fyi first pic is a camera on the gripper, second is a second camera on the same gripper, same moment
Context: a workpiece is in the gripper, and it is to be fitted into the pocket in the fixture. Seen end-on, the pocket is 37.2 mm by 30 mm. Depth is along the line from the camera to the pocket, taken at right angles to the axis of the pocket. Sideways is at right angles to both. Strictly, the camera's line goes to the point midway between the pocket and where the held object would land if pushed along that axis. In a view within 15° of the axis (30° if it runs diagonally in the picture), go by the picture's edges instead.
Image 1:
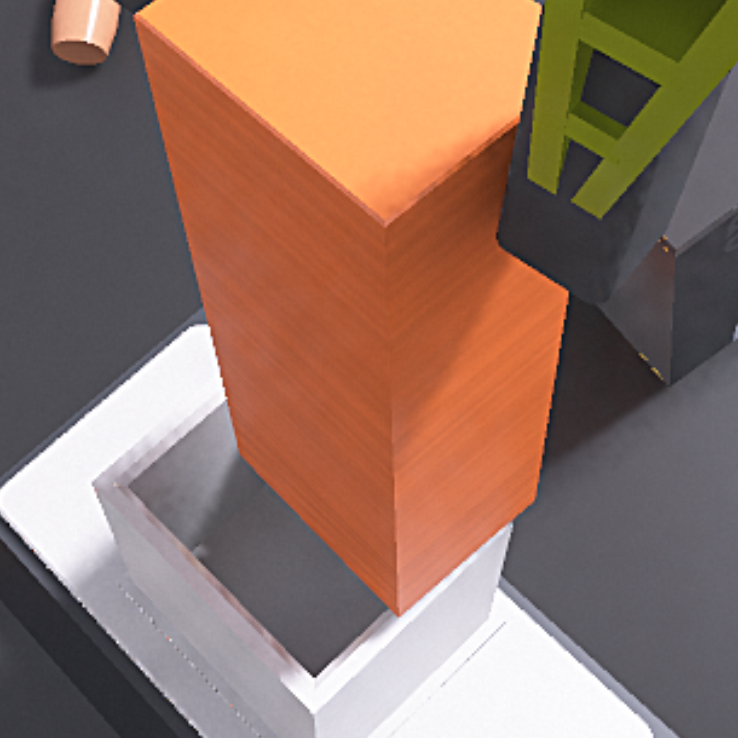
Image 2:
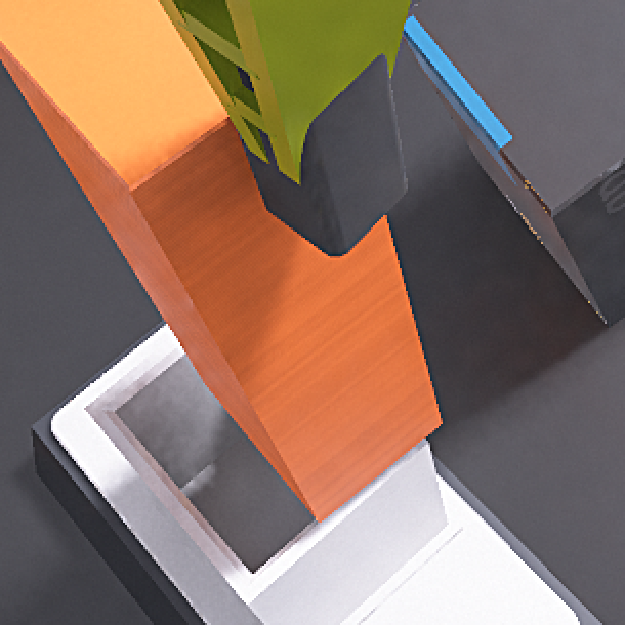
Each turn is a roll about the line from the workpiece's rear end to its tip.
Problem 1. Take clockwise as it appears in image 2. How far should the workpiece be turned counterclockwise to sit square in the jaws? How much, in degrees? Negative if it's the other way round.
9

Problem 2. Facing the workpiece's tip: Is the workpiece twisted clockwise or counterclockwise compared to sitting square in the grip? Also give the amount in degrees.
9° counterclockwise

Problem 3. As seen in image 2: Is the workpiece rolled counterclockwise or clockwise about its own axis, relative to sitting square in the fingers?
Clockwise

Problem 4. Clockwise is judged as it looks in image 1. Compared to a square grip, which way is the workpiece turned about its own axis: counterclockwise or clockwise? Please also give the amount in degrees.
9° clockwise

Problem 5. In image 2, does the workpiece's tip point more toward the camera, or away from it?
Away
